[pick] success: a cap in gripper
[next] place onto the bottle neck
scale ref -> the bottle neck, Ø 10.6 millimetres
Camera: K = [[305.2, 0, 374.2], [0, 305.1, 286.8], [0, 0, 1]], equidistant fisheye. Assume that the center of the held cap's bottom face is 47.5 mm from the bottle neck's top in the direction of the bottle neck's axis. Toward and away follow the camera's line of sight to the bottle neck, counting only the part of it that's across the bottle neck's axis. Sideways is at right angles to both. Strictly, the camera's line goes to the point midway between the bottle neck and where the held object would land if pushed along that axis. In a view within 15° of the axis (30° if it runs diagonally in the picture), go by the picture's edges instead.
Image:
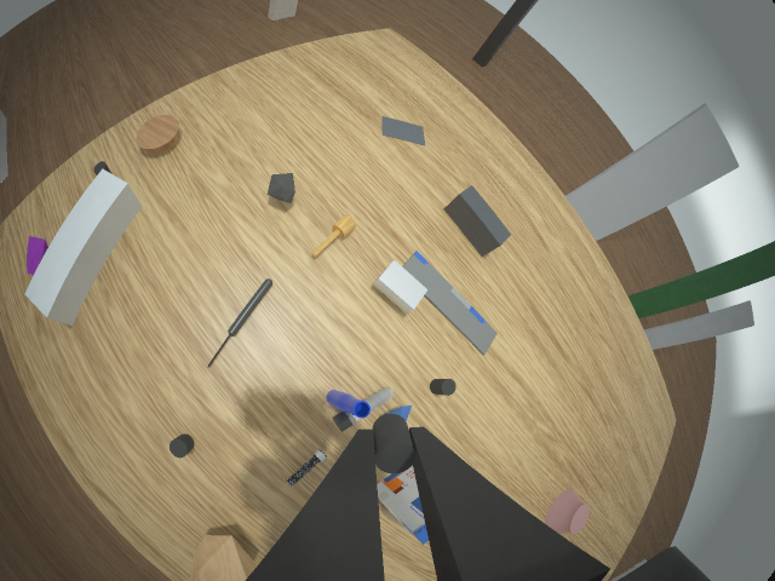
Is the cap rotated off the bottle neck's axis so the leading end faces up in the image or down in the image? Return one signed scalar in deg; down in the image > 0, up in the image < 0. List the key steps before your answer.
Leading end at (390, 428)
20 mm back along its center line: (394, 454)
If it were straight, that would be at (409, 436)
The difference has a component of 22.0 px down in the image
At about 2.55 px/mm, that's 22.0 / 2.55 = 8.6 mm
Its rear end leans asin(8.6 / 20) = 25° that way, so its leading end points up in the image
Answer: -25

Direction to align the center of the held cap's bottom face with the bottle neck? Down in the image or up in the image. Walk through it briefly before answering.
Leading end at (390, 428), bottle neck at (362, 409)
Gap along the axis ≈ 47.5 mm
Pushed straight on, it lands at (360, 414)
Its miss has a component of 5.1 px down in the image
Scale that way ≈ 1.67 px/mm
Offset = 5.1 / 1.67 = 3.1 mm
Answer: up

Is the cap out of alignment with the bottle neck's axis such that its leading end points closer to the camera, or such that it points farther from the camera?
farther

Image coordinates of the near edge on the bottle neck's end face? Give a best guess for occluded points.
(354, 406)

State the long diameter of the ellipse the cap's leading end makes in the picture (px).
35

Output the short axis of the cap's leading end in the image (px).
29

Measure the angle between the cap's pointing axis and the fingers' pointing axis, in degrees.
0

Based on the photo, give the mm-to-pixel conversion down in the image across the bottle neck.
1.7

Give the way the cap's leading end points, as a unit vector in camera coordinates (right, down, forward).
[-0.04, -0.08, 1.00]
